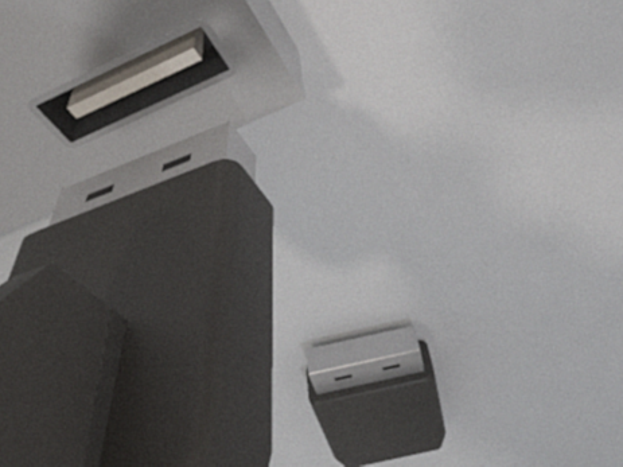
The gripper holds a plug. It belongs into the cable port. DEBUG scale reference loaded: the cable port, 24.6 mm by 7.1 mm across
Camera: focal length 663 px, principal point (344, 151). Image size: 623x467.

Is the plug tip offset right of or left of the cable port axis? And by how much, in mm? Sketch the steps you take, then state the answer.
Tip at (158, 171), cable port at (132, 87)
Gap along the axis ≈ 10.1 mm
Pushed straight in, it lands at (165, 122)
Its miss has a component of 38.2 px right
Scale that way ≈ 7.91 px/mm
Offset = 38.2 / 7.91 = 4.8 mm
=> right, 4.8 mm

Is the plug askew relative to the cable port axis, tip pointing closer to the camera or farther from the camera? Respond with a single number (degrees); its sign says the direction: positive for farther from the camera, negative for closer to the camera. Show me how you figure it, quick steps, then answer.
If it were straight, the plug would be seen about 41° from end-on
It's seen about 44° from end-on
Its rear end leans 44 - 41 = 3° farther from the camera, so its tip points closer to the camera
=> -3

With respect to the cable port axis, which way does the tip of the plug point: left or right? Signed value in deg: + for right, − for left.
2

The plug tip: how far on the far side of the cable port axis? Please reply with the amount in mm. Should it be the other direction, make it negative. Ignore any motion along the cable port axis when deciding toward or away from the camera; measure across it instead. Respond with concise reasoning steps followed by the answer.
Tip at (158, 171), cable port at (132, 87)
Gap along the axis ≈ 10.1 mm
Pushed straight in, it lands at (165, 122)
Its miss has a component of 28.9 px farther from the camera
Scale that way ≈ 6.14 px/mm
Offset = 28.9 / 6.14 = 4.7 mm
=> 4.7

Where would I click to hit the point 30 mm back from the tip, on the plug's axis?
(113, 402)

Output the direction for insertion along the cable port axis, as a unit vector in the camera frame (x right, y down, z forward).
[-0.12, -0.63, 0.77]

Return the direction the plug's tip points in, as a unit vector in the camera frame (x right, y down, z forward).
[-0.08, -0.67, 0.74]

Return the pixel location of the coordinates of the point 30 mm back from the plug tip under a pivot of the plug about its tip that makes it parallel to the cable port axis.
(126, 392)

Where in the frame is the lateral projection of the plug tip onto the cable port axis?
(122, 135)
